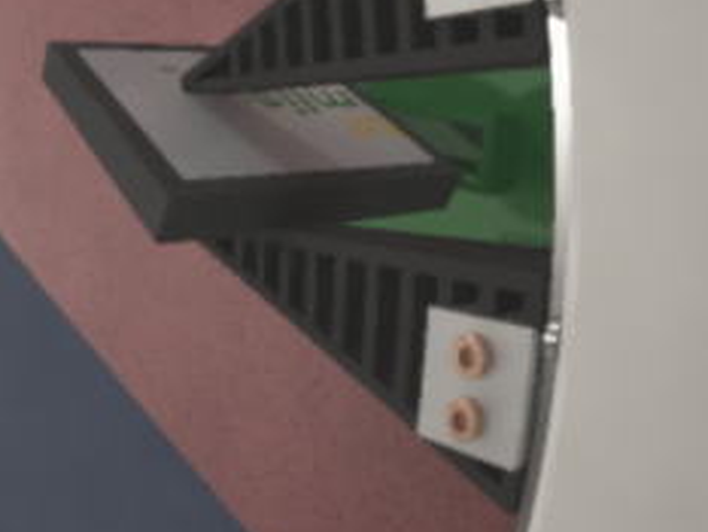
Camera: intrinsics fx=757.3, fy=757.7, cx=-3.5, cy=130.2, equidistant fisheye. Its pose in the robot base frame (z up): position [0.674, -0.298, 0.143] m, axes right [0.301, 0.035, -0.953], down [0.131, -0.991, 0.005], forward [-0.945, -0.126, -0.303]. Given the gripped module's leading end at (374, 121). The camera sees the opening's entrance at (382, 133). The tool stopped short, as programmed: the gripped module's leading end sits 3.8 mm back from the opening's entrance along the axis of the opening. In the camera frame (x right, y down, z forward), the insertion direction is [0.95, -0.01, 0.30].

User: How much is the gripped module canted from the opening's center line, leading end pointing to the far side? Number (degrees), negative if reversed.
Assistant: 0
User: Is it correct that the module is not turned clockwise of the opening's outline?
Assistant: No
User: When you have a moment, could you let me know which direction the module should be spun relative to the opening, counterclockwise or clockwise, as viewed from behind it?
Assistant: Counterclockwise
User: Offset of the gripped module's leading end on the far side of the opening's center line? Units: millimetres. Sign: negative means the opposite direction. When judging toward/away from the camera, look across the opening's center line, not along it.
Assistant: -1
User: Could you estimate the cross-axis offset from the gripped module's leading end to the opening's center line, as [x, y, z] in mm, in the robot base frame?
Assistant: [-0.7, -3.1, 0.0]
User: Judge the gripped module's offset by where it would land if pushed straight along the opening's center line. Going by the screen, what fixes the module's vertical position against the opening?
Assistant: Bring it lower
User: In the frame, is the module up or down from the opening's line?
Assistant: It's up from the line in the frame.
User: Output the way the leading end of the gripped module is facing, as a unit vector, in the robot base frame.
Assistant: [0.00, 0.02, -1.00]
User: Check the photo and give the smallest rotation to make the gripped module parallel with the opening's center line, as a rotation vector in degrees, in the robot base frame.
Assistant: [-1, 0, 0]
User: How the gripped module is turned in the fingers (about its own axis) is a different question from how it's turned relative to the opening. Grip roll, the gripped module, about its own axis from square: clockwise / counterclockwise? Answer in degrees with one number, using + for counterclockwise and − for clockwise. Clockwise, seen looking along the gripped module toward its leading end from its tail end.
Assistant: -31
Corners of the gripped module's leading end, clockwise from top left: (310, 49), (465, 172), (447, 209), (300, 80)
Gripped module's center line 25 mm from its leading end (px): (294, 123)
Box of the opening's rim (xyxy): [302, 99, 480, 177]
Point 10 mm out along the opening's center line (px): (352, 134)
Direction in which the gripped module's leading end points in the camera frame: [0.95, -0.02, 0.30]
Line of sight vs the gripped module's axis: 44°
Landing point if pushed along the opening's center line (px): (385, 121)
